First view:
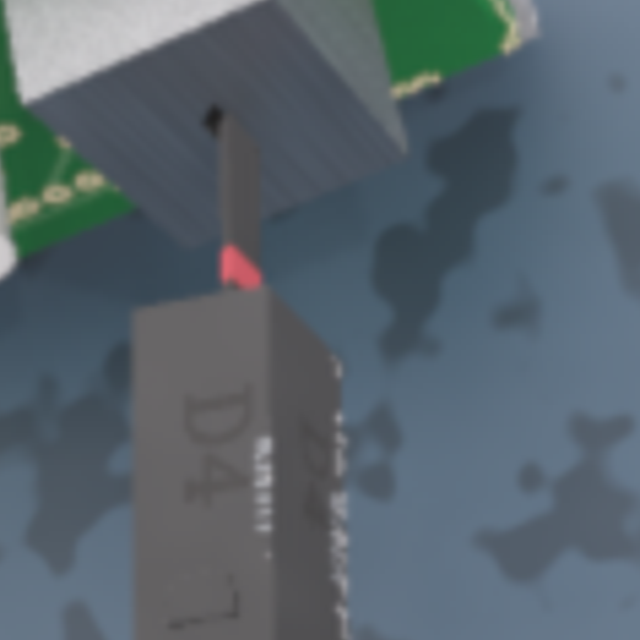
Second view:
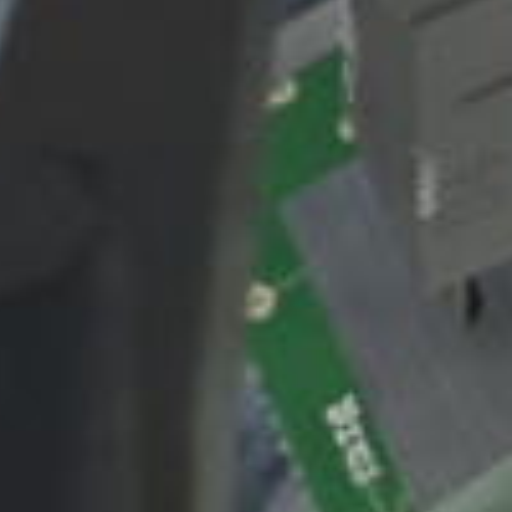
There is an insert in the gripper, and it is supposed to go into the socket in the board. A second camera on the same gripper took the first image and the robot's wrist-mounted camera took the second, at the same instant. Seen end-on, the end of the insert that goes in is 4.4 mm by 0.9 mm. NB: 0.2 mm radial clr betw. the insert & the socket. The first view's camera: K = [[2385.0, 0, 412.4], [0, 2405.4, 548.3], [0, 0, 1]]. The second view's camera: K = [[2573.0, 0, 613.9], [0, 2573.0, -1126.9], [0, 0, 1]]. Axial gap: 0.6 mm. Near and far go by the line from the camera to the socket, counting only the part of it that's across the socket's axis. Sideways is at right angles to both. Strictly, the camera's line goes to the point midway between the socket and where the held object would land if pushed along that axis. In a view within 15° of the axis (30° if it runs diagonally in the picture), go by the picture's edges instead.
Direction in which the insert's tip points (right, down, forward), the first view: [-0.04, -0.94, 0.33]
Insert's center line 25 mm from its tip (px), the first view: (242, 547)
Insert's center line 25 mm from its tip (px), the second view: (446, 57)
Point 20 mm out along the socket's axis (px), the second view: (396, 127)
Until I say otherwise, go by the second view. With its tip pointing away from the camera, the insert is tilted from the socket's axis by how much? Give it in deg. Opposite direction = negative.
0
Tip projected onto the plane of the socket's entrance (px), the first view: (235, 120)
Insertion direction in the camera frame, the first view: [-0.21, -0.90, 0.39]
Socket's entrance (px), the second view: (460, 279)
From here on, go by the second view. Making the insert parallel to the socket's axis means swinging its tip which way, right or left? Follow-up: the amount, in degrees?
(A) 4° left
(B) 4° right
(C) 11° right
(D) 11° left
C
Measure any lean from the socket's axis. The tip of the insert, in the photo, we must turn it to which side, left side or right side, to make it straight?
right
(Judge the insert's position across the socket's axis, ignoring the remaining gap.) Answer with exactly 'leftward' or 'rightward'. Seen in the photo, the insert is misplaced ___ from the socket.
leftward
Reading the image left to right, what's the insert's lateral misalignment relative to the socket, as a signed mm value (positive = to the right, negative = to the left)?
-0.9 mm
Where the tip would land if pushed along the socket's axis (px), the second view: (451, 299)
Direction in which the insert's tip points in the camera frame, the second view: [-0.03, 0.82, 0.57]
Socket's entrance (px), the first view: (225, 132)
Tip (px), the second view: (449, 294)
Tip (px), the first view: (237, 129)
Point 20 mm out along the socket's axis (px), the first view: (291, 441)
